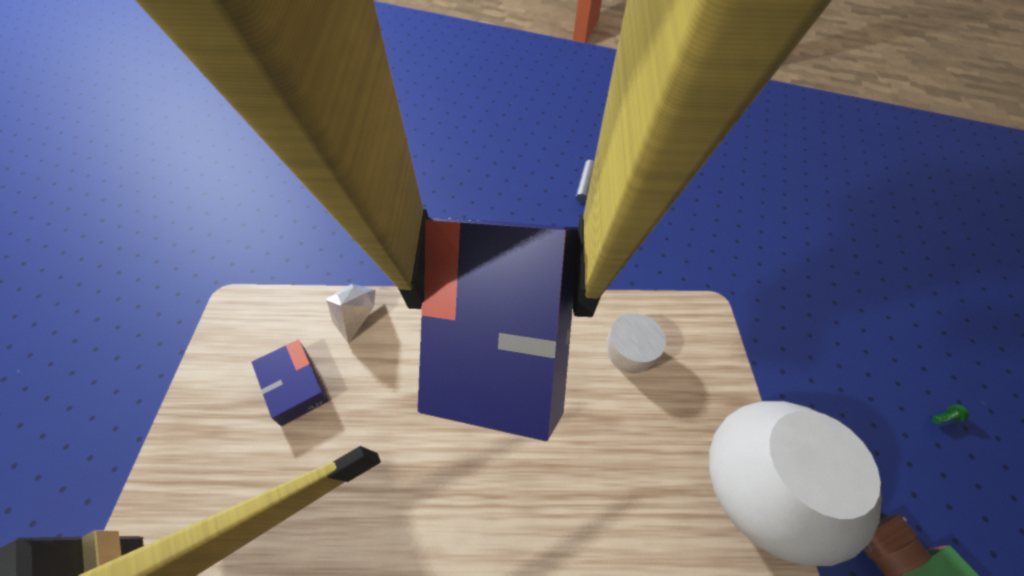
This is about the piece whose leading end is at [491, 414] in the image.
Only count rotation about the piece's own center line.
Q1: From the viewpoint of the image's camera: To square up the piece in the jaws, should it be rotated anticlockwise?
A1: yes
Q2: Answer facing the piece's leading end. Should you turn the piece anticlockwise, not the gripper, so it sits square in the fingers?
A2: no
